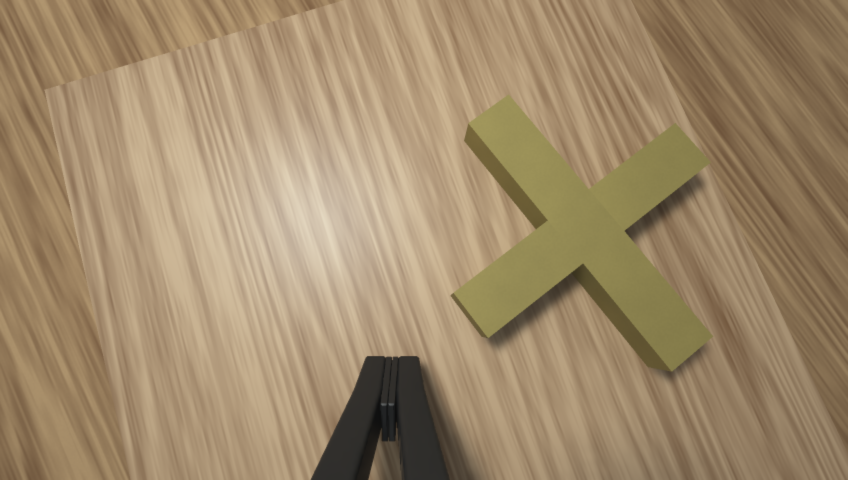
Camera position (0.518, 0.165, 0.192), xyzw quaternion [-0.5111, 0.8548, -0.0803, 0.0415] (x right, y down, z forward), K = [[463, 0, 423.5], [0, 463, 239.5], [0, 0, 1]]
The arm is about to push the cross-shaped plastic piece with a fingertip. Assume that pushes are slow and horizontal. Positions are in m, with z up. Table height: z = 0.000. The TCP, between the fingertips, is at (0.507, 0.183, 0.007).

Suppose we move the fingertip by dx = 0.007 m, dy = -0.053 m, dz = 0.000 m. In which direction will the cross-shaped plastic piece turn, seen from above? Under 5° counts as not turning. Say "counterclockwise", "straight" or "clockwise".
straight

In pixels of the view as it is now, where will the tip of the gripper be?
(501, 291)

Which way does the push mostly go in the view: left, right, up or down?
right

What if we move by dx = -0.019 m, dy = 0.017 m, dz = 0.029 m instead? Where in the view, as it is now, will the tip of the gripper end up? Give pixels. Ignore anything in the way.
(366, 464)

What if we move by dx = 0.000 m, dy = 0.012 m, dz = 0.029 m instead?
(353, 401)

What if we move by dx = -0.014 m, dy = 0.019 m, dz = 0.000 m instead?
(364, 431)
